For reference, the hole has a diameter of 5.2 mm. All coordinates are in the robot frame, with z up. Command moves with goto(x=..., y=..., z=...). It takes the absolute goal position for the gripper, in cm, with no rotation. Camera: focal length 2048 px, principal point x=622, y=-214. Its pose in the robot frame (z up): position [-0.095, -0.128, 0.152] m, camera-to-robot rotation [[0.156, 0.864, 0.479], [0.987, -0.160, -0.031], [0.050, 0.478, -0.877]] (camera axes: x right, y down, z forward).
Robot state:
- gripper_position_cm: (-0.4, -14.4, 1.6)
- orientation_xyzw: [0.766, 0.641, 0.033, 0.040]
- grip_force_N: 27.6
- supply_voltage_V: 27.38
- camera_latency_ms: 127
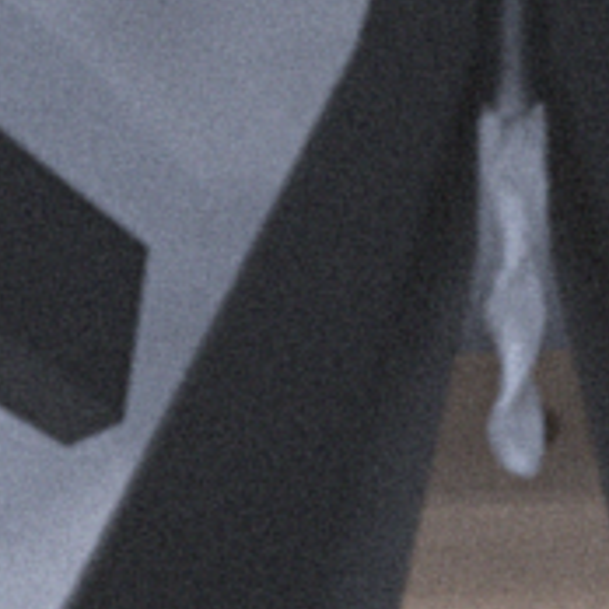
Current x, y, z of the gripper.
(-0.4, -14.4, 1.6)
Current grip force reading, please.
27.6 N
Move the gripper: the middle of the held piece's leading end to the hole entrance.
goto(x=-0.1, y=-14.3, z=1.0)
